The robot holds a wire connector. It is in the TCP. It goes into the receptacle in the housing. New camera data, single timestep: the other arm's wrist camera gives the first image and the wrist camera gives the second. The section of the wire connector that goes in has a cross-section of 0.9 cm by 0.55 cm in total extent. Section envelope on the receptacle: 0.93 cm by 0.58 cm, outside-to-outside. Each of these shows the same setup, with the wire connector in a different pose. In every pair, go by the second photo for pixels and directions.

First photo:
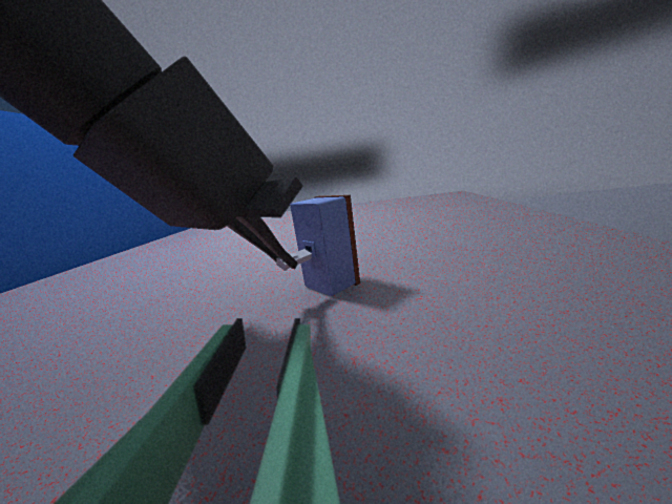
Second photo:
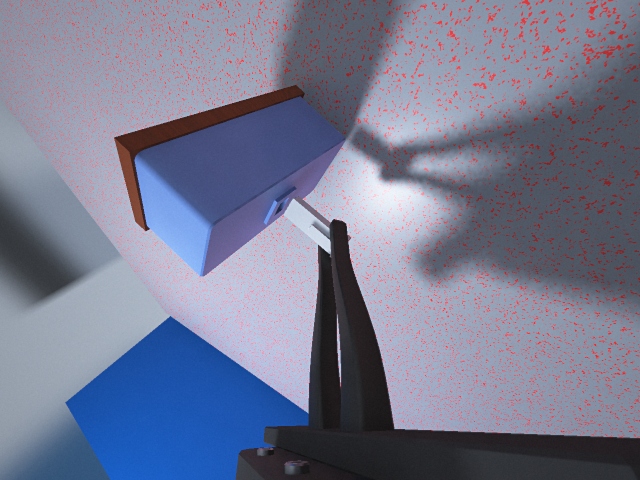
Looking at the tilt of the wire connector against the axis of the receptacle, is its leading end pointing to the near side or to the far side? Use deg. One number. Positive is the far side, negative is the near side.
6.1
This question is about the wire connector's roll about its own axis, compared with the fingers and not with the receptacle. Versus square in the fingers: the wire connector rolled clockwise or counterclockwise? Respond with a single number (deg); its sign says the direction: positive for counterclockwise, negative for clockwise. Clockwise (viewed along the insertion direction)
-21.8
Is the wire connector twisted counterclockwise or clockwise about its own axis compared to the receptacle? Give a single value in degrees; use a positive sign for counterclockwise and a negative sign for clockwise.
-21.8
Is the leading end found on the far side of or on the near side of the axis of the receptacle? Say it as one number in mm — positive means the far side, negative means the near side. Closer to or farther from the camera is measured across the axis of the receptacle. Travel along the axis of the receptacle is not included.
1.5
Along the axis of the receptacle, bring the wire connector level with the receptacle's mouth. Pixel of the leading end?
(287, 201)
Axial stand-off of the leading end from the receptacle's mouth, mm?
2.2 mm

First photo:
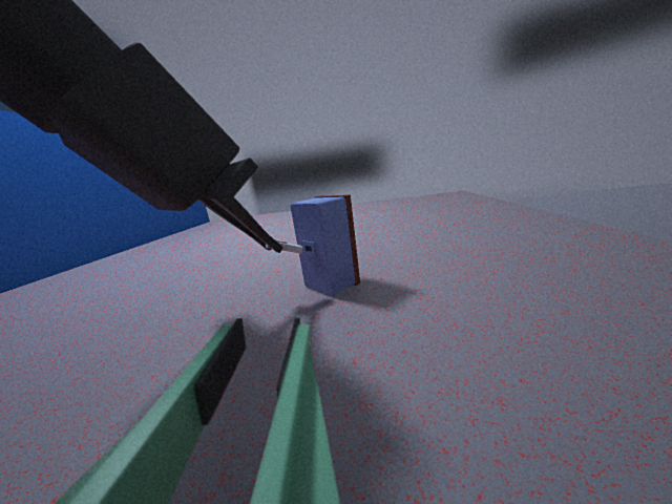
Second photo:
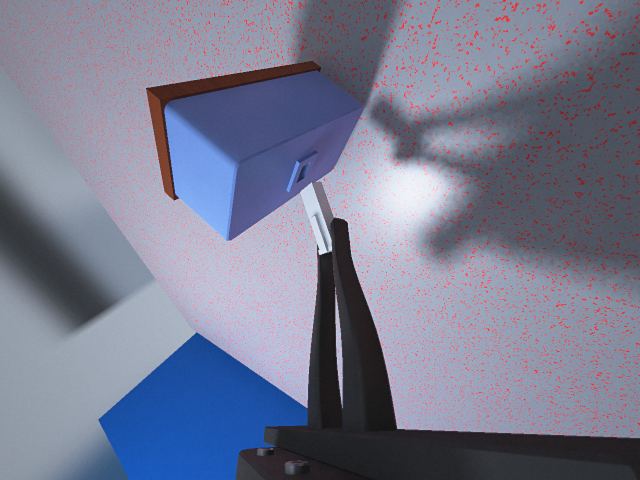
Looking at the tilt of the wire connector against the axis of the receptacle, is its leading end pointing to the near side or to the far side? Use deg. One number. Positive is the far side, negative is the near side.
5.8
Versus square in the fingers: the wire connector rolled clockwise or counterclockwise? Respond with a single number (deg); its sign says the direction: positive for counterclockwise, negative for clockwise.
-8.3
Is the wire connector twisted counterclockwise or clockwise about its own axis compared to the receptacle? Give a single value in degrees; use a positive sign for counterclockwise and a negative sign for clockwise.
-4.1
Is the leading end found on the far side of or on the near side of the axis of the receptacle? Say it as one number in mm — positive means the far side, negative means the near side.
0.8
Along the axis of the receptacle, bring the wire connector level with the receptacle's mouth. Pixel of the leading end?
(300, 178)
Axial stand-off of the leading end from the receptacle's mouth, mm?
5.9 mm

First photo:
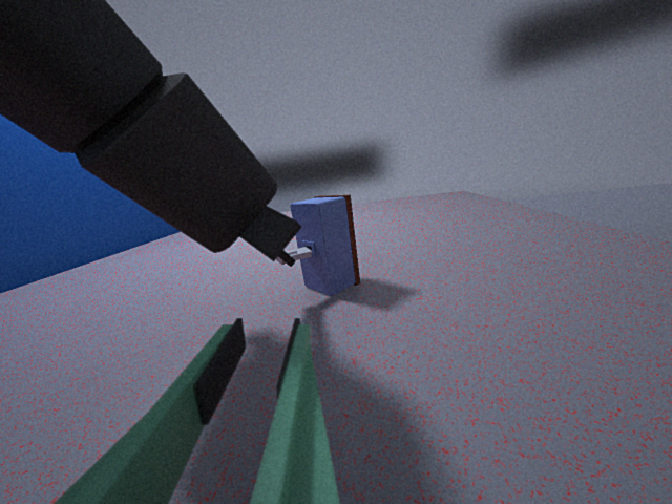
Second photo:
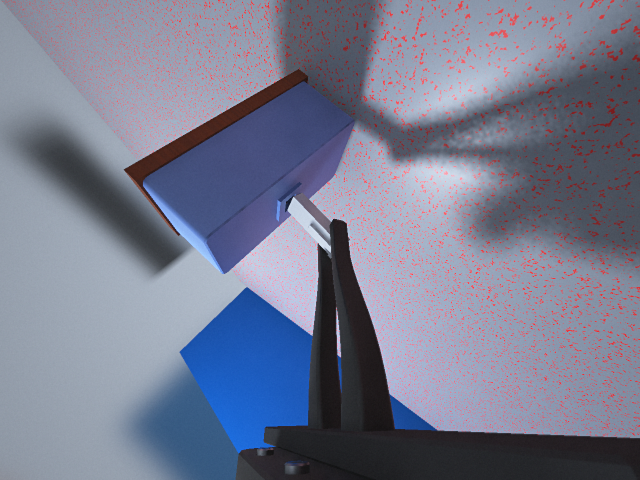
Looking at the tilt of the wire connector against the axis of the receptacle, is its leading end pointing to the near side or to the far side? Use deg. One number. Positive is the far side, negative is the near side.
2.7
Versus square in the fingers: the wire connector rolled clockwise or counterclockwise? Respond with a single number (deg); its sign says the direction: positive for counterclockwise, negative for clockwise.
-2.0
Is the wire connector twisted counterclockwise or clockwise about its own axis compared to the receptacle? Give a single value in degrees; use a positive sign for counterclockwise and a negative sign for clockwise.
-17.1
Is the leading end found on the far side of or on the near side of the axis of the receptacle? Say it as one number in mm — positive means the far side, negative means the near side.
0.9
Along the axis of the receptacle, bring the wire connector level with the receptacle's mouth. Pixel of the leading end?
(293, 200)
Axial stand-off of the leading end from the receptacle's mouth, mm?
0.5 mm

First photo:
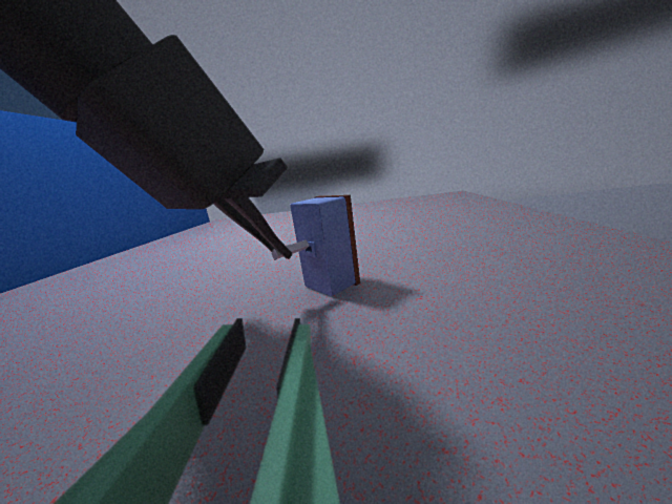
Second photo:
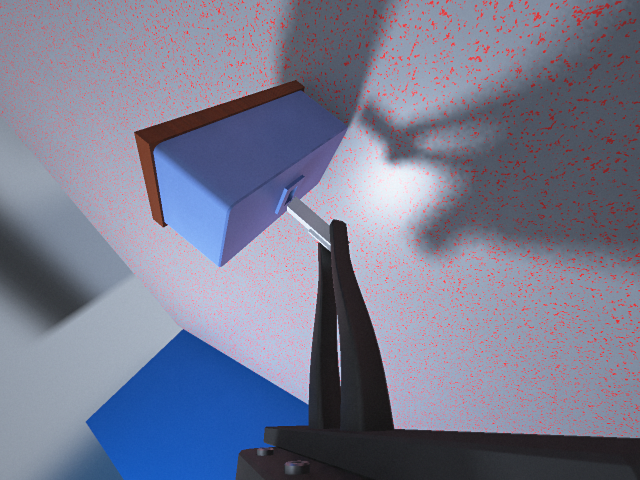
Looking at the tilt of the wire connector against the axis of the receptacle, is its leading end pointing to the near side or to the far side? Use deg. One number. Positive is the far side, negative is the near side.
-3.2
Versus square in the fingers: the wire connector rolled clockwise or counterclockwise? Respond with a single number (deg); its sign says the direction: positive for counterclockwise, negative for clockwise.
30.7
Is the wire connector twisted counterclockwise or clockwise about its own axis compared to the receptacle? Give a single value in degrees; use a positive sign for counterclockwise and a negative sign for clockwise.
30.6
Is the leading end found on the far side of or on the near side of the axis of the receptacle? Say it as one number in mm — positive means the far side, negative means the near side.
-5.1
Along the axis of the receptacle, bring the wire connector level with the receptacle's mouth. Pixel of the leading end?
(285, 198)
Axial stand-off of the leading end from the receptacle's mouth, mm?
3.3 mm

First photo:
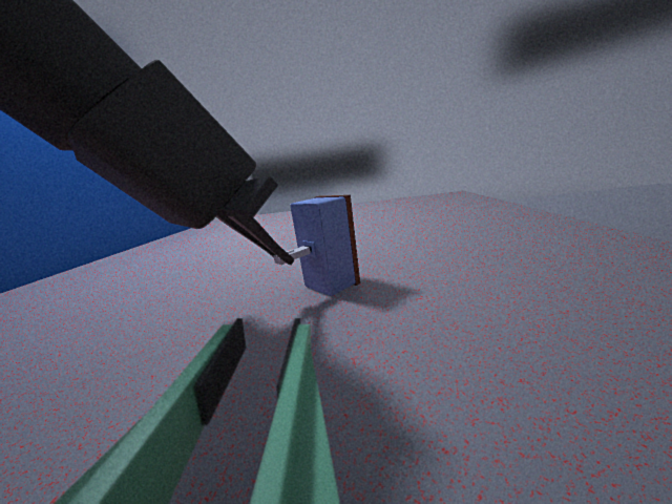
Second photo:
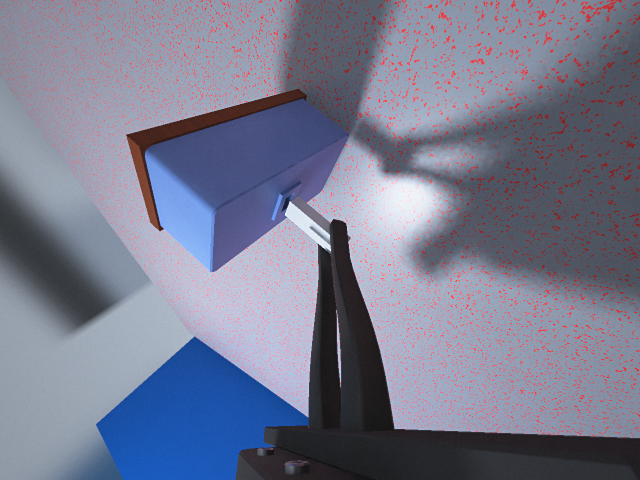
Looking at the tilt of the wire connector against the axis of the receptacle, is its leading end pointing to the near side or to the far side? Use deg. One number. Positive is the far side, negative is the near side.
0.0
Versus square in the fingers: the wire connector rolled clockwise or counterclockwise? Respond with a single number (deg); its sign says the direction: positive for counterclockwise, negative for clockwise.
0.0
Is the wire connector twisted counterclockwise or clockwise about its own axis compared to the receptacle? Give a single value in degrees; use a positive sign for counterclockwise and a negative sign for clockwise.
0.0
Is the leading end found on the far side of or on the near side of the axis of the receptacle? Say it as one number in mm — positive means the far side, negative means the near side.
0.0
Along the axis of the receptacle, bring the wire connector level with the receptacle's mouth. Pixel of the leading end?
(287, 202)
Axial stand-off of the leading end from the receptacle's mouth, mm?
1.8 mm
